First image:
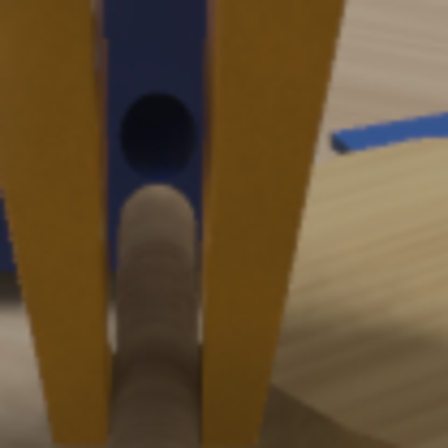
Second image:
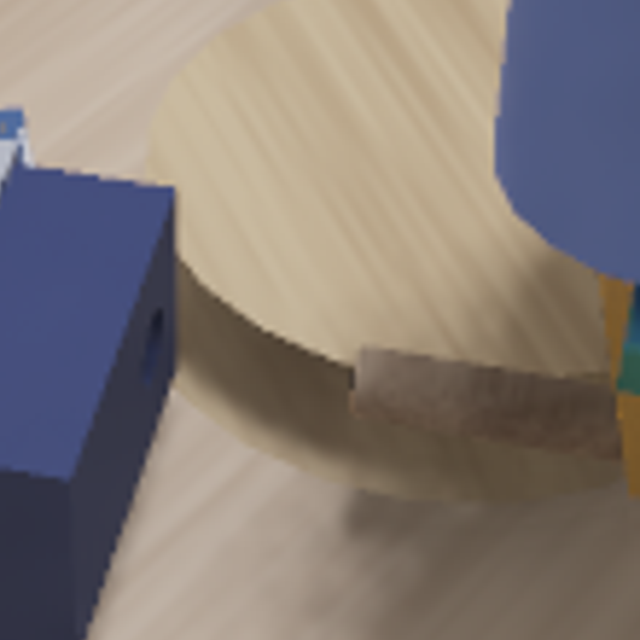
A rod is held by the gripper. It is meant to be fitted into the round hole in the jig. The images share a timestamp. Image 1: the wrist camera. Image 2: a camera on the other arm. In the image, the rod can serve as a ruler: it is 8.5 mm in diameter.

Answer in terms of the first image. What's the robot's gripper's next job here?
It's lined up and straight, so slide it straight in.
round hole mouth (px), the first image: [158, 137]
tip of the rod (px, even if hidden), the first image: [157, 225]
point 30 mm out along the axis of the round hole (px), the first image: [157, 249]
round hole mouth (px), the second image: [152, 347]
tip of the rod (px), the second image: [355, 380]
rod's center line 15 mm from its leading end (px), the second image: [482, 401]
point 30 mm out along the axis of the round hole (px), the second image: [403, 388]
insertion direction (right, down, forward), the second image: [-0.98, -0.17, 0.14]
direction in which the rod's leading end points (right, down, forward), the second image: [-0.98, -0.17, 0.14]
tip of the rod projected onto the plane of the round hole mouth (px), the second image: [152, 347]
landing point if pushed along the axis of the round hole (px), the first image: [157, 137]
